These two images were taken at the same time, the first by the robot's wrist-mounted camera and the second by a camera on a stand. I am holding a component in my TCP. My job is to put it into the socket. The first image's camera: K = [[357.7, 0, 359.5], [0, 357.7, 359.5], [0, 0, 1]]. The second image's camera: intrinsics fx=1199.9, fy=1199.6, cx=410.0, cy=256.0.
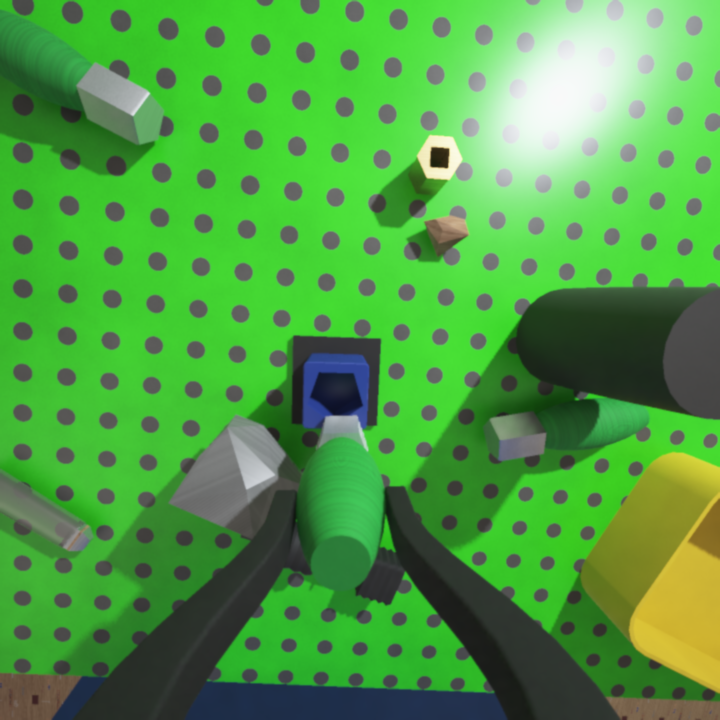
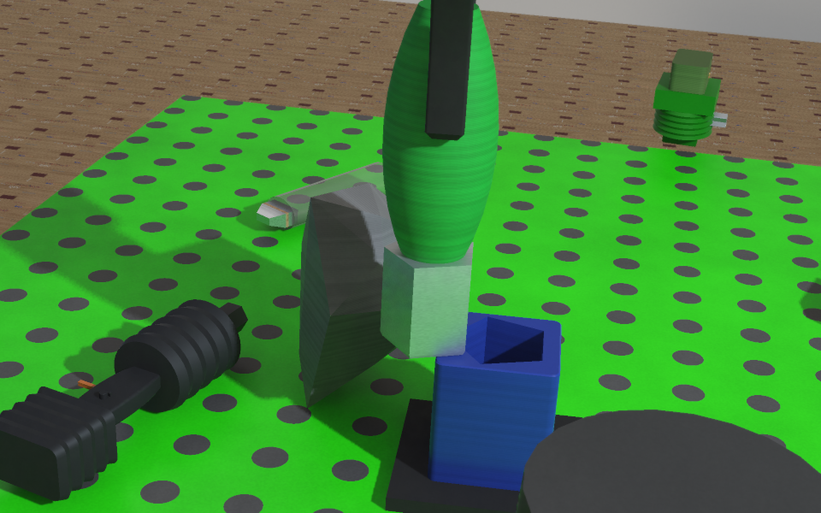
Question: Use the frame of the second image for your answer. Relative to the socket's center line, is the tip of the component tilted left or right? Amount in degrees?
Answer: 0°
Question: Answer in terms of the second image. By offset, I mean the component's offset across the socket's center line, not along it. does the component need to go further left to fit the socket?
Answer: no
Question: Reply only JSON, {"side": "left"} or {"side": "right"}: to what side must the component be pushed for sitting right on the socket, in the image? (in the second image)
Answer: {"side": "right"}
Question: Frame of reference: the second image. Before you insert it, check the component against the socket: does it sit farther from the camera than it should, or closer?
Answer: Closer
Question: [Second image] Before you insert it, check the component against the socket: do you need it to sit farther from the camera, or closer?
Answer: Farther
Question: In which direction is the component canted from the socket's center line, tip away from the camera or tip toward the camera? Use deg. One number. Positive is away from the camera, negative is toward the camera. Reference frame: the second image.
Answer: -1
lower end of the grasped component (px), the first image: [341, 435]
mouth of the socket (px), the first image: [335, 396]
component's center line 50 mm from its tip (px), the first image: [341, 484]
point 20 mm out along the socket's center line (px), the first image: [335, 407]
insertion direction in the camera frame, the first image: [-0.06, -0.13, 0.99]
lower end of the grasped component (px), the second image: [427, 339]
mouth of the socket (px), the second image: [500, 341]
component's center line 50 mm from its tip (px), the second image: [438, 163]
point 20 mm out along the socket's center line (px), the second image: [506, 274]
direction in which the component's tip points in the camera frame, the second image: [-0.05, 0.91, 0.41]
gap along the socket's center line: 0.3 mm
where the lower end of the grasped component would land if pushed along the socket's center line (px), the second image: [427, 339]
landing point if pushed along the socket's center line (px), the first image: [341, 435]
